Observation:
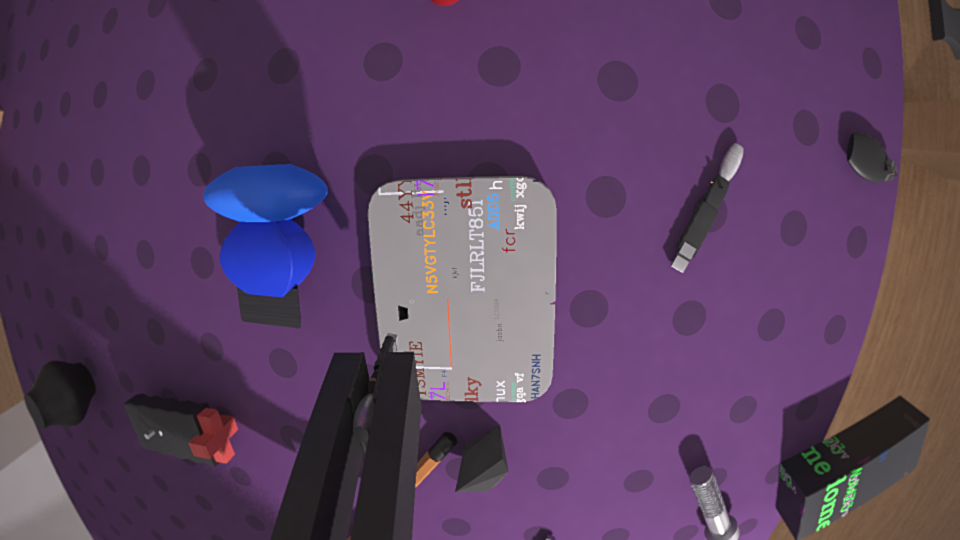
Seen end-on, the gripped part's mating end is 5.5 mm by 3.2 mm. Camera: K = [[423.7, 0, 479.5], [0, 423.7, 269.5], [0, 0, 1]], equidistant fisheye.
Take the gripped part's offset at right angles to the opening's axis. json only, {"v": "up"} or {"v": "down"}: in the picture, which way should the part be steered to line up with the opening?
{"v": "up"}
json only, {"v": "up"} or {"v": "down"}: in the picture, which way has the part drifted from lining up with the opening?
{"v": "down"}
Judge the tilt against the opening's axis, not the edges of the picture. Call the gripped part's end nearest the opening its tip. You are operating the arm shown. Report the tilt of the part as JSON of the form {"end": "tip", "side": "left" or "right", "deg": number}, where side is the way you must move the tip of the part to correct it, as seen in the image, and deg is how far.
{"end": "tip", "side": "right", "deg": 7}
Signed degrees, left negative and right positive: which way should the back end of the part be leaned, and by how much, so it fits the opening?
-7°
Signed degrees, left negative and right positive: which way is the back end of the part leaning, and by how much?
+7°
